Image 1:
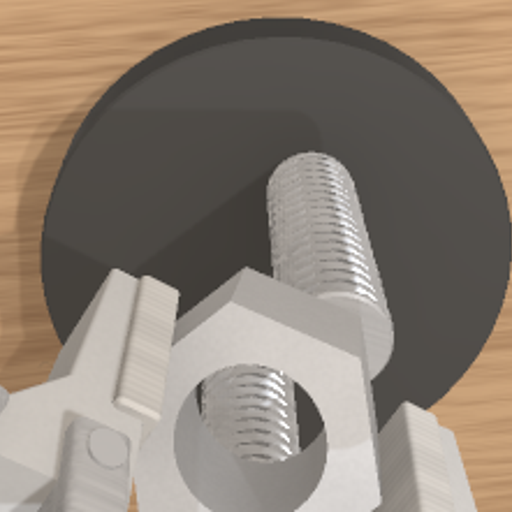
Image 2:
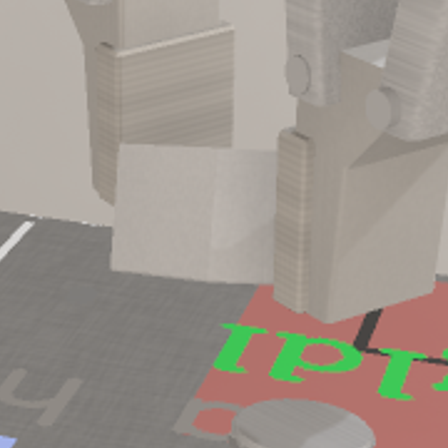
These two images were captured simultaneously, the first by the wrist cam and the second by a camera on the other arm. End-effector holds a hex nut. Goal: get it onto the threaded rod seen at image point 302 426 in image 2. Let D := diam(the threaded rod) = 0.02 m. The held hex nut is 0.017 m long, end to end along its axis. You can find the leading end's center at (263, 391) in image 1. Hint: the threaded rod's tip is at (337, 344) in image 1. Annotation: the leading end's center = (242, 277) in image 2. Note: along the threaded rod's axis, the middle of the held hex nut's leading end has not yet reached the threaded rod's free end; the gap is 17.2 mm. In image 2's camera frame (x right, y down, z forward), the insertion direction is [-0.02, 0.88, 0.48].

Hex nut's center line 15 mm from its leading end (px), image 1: (251, 436)
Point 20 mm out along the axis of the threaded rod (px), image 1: (352, 429)
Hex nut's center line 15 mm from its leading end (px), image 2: (252, 165)
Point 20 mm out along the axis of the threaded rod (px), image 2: (321, 289)
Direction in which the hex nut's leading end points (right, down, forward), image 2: [-0.05, 0.98, 0.19]
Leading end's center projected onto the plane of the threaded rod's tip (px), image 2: (229, 391)
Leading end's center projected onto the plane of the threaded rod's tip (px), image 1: (259, 321)

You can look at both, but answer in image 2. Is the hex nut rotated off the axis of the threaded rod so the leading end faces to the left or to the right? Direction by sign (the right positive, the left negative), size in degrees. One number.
+2

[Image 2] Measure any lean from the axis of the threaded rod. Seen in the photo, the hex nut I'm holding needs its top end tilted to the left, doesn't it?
No

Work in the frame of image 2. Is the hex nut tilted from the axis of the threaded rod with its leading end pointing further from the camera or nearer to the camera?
Nearer

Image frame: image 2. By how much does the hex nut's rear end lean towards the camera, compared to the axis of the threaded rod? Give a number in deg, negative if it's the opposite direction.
-18

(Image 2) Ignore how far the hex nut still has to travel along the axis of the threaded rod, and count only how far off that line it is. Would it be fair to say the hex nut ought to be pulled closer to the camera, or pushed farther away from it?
pulled

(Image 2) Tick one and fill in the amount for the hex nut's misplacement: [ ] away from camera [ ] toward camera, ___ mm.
Away from camera, 9.1 mm
